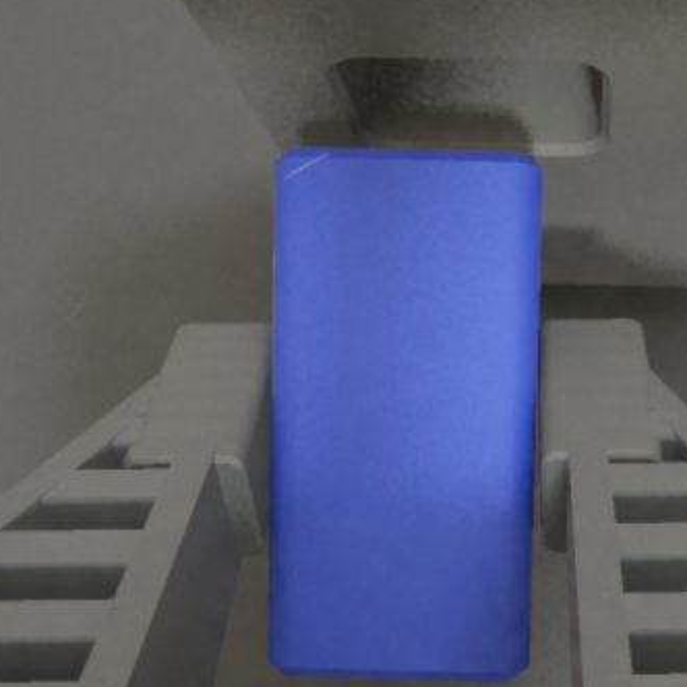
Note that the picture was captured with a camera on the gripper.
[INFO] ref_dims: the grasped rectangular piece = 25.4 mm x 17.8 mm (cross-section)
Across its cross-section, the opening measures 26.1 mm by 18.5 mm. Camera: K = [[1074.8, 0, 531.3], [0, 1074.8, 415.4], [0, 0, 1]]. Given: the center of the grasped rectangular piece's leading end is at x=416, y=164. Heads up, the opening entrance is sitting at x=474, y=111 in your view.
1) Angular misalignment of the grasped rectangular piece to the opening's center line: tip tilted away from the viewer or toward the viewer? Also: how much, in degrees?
14° toward
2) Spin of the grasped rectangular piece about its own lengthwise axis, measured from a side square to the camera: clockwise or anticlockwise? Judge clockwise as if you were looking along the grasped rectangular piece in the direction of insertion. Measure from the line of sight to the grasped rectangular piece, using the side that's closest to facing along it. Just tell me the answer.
anticlockwise
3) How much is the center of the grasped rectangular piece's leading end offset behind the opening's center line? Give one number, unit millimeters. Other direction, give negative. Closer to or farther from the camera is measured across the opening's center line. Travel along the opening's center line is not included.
-1
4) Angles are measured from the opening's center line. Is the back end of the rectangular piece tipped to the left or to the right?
right
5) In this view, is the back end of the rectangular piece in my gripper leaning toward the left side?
No
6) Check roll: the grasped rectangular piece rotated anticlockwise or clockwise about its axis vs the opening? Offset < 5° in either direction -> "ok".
ok
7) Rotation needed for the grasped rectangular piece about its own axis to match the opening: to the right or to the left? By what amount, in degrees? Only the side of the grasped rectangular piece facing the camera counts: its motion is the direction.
4° left
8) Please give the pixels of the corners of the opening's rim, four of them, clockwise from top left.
x=328, y=62, x=601, y=66, x=600, y=153, x=368, y=148
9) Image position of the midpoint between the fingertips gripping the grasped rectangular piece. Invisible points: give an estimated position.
x=414, y=369
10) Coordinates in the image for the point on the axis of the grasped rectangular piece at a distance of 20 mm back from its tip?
x=412, y=364
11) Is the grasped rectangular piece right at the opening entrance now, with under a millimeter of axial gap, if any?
no
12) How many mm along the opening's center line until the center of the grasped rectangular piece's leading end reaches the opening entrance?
7 mm
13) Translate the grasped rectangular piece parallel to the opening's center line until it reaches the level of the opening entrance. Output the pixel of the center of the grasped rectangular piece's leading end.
x=421, y=100
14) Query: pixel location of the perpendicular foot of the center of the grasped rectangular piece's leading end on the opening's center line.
x=470, y=175
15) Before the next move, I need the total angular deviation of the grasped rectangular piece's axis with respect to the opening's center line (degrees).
14
